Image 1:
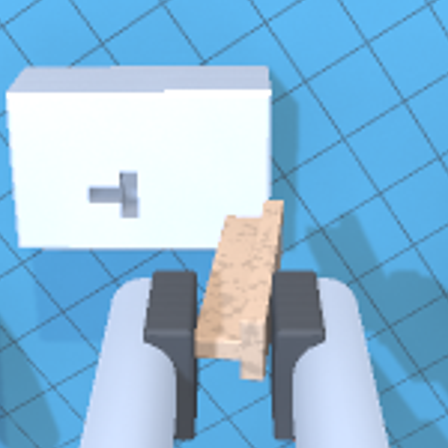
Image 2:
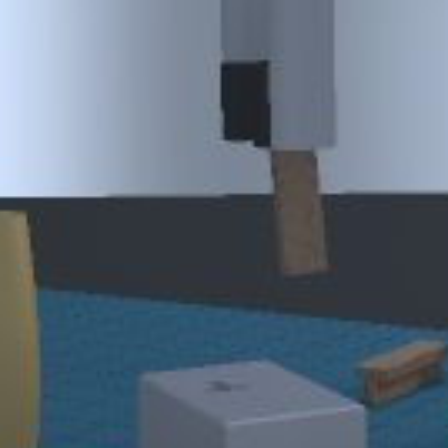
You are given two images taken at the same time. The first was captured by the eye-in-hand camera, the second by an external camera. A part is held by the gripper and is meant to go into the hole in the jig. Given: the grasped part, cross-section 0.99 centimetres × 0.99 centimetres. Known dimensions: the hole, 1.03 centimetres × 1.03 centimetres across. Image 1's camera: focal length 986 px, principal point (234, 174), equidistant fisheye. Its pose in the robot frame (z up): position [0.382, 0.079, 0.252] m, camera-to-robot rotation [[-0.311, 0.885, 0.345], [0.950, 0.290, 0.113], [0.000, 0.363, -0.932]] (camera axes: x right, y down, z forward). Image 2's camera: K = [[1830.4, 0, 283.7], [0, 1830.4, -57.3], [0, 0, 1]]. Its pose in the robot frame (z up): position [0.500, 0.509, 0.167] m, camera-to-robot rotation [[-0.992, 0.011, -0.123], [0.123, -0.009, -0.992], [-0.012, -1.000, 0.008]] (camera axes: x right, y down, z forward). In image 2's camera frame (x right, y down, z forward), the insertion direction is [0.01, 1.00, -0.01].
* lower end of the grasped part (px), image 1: (254, 224)
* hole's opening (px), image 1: (113, 194)
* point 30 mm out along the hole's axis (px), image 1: (94, 259)
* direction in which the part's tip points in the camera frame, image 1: [0.11, -0.40, 0.91]
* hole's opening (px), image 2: (220, 385)
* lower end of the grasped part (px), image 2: (298, 272)
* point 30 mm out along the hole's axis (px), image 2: (219, 257)
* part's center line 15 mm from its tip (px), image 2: (291, 205)
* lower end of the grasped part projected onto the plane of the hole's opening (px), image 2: (299, 408)
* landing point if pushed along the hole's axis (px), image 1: (251, 162)
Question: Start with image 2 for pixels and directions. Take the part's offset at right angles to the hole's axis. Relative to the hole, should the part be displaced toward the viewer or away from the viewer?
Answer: Away from the viewer
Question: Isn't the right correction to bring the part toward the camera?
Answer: No
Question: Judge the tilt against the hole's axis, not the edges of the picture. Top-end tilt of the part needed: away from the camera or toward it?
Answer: The top end needs tilting 5° toward the camera.
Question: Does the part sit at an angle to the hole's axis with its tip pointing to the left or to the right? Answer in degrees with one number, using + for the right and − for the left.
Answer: 5
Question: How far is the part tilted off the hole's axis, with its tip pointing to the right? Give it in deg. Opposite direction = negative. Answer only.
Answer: 5
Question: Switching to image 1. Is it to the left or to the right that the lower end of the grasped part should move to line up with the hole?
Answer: left
